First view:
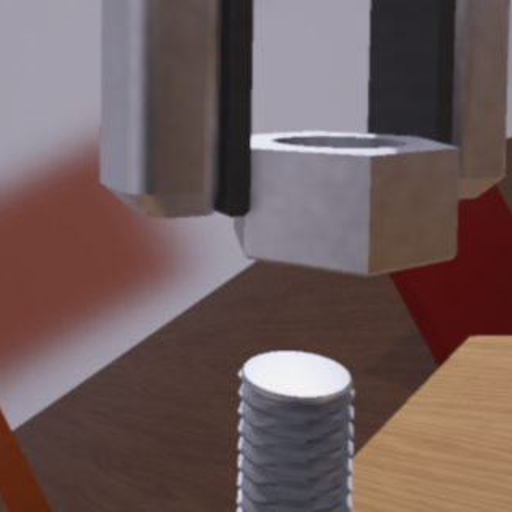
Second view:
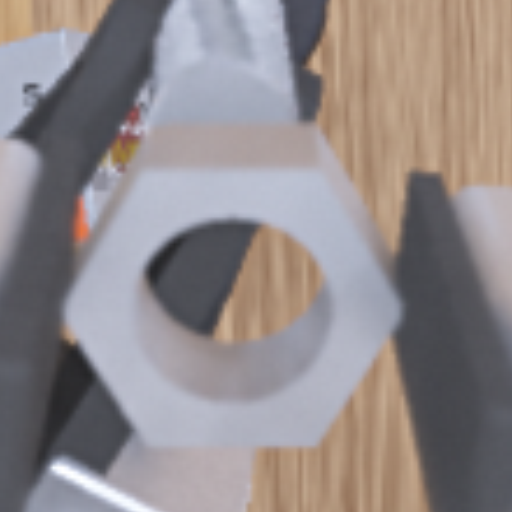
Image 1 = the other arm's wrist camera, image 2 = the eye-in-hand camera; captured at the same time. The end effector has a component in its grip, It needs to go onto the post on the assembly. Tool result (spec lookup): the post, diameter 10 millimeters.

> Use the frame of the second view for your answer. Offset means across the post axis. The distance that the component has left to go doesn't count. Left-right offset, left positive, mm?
-0.7 mm

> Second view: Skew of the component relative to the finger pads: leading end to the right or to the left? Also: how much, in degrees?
Right, 1°

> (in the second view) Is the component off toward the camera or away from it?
away

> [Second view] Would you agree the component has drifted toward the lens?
No
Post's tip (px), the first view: [296, 372]
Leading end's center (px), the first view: [335, 244]
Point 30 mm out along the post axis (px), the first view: [302, 27]
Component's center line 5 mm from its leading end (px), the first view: [336, 184]
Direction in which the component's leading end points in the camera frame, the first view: [0.00, 1.00, 0.07]
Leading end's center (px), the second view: [234, 255]
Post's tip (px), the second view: [221, 135]
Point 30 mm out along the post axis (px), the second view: [220, 309]
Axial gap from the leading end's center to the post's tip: 1.20 cm
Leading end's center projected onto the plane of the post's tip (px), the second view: [233, 192]
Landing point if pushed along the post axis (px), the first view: [332, 387]
